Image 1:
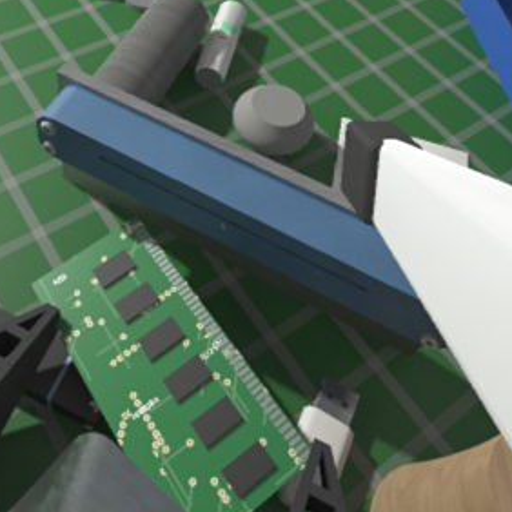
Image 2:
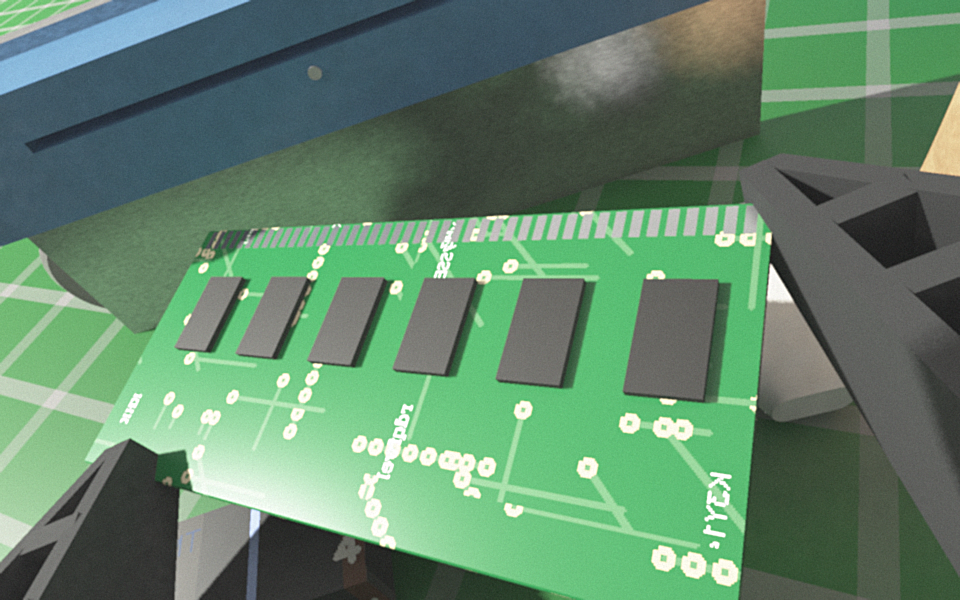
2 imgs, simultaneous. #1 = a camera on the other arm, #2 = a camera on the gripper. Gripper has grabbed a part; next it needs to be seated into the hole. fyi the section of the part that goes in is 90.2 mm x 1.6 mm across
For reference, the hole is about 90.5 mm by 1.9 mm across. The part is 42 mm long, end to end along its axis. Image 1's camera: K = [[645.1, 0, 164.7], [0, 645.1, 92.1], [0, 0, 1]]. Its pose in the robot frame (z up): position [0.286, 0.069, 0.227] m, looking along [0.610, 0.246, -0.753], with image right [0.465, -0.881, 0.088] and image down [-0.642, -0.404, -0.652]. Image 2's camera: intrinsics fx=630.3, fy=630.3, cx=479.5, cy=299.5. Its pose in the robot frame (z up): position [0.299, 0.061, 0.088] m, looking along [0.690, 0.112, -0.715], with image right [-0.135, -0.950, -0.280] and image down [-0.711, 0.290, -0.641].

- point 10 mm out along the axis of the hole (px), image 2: [298, 81]
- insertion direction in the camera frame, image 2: [-0.14, -0.71, 0.69]
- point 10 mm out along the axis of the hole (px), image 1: [212, 246]
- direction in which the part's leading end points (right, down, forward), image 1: [0.82, -0.49, 0.28]
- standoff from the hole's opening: 21.9 mm
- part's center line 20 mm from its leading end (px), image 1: [160, 360]
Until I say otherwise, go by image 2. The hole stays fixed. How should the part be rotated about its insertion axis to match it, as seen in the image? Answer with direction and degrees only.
clockwise 9 degrees
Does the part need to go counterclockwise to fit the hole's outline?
No
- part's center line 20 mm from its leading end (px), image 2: [372, 351]
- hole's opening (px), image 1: [226, 220]
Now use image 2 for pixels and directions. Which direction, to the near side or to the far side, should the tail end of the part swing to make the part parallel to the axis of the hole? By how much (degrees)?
22° to the near side
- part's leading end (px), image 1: [214, 320]
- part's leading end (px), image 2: [421, 223]
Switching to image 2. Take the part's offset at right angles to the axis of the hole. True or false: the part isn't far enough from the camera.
False
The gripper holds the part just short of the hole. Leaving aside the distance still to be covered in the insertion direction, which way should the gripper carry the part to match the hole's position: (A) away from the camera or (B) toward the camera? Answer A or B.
B
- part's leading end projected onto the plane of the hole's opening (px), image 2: [411, 139]
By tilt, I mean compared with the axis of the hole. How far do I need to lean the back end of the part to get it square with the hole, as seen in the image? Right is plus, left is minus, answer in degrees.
20°
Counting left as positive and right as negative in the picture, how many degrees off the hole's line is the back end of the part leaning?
20°
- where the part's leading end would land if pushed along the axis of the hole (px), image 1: [242, 263]
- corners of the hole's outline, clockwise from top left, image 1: [105, 158], [362, 286], [360, 289], [105, 161]
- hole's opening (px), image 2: [302, 48]
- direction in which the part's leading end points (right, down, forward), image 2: [0.27, -0.87, 0.42]
